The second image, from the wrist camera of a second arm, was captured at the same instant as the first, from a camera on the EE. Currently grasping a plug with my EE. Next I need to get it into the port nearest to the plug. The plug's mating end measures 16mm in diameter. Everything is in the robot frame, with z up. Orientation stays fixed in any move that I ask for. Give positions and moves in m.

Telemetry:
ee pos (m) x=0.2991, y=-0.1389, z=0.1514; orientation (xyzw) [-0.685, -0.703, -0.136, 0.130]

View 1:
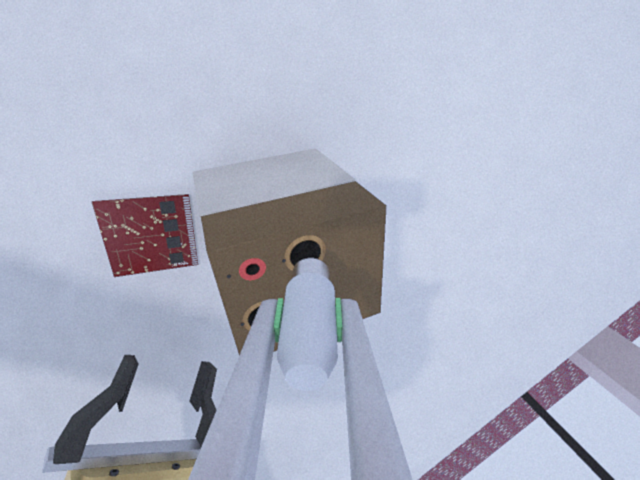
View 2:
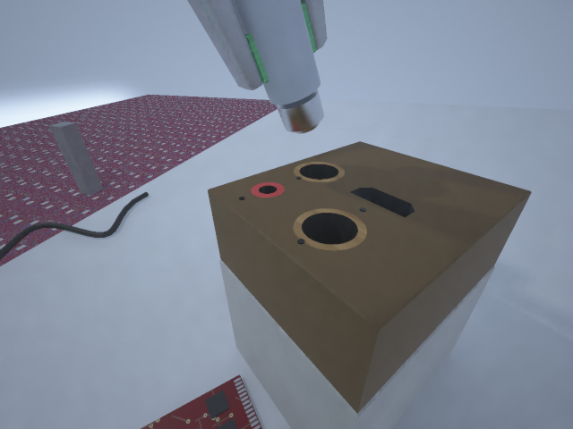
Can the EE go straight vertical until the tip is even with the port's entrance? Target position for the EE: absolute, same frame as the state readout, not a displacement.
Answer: x=0.2991, y=-0.1389, z=0.1329

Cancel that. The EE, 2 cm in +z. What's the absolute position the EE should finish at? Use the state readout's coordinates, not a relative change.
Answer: x=0.2991, y=-0.1389, z=0.1714
